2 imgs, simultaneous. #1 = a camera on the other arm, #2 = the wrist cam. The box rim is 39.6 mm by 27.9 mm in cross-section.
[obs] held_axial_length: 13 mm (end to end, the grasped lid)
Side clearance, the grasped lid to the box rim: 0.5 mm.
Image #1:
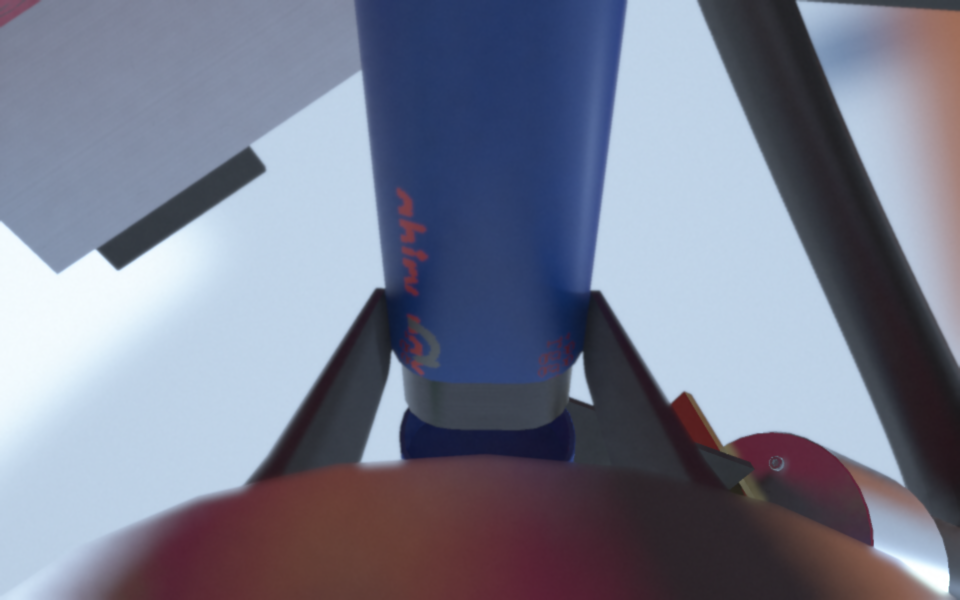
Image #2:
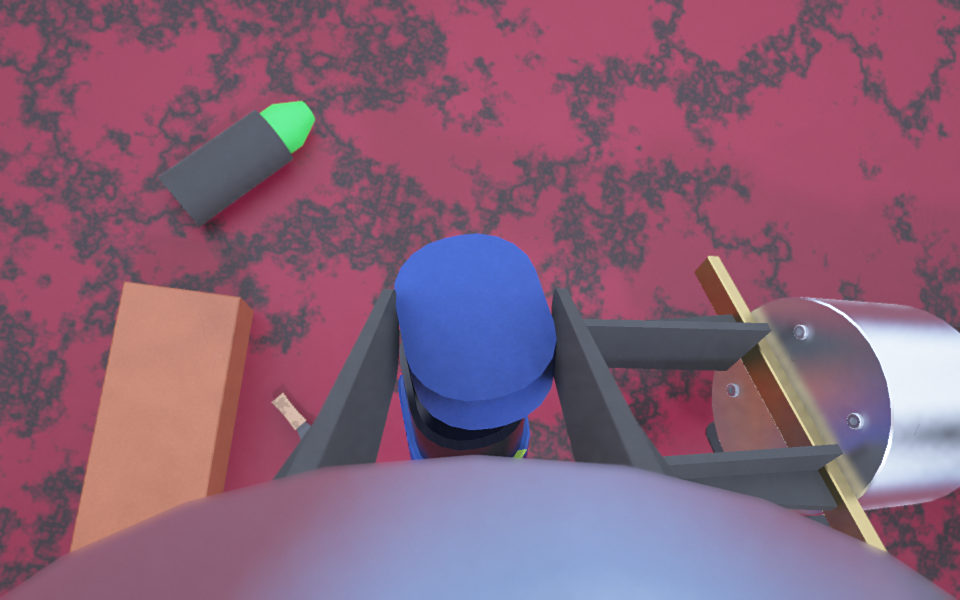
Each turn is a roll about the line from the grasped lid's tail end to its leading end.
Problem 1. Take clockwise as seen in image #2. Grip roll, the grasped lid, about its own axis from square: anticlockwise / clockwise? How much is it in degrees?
anticlockwise, 12.4°

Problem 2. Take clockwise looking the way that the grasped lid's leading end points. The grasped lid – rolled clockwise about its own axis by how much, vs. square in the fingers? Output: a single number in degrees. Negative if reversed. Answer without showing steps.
-12.4

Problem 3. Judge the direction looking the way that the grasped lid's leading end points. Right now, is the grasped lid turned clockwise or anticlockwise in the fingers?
anticlockwise

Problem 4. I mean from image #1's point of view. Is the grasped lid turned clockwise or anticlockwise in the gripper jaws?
clockwise
